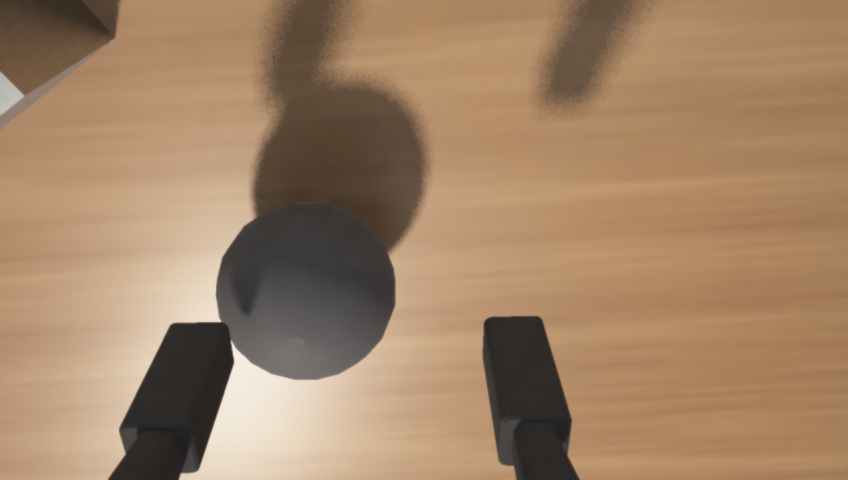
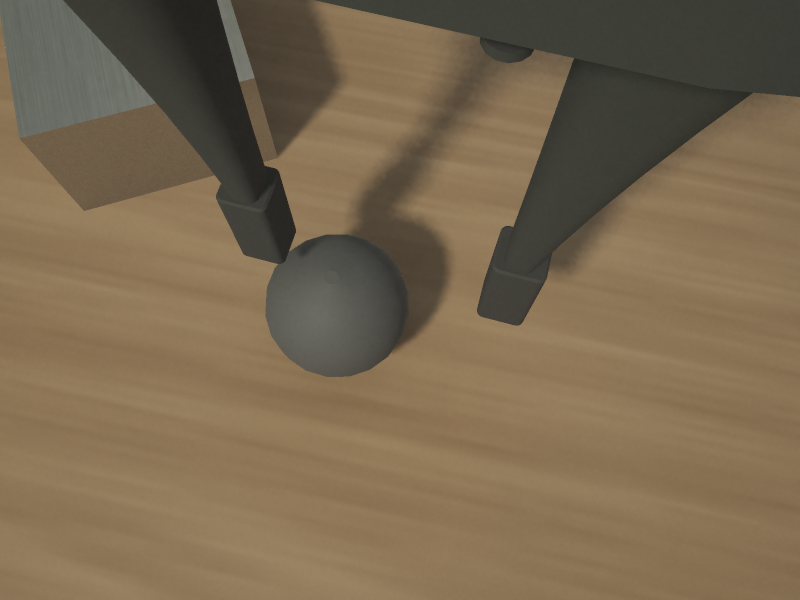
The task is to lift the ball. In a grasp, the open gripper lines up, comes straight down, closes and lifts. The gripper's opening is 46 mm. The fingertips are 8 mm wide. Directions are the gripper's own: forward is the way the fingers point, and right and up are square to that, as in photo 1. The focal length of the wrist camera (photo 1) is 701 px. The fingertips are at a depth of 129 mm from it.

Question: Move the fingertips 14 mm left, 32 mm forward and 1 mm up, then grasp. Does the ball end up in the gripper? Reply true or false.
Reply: true

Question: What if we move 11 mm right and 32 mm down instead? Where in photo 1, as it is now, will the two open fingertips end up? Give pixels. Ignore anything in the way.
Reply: (307, 465) and (530, 460)

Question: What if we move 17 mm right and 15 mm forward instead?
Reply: (334, 296) and (560, 292)

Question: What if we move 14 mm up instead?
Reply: (221, 279) and (485, 275)

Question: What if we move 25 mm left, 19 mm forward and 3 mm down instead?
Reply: (131, 302) and (352, 298)

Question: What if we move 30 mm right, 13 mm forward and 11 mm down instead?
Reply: (396, 346) and (616, 342)

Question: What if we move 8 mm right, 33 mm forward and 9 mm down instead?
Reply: (305, 284) and (503, 281)
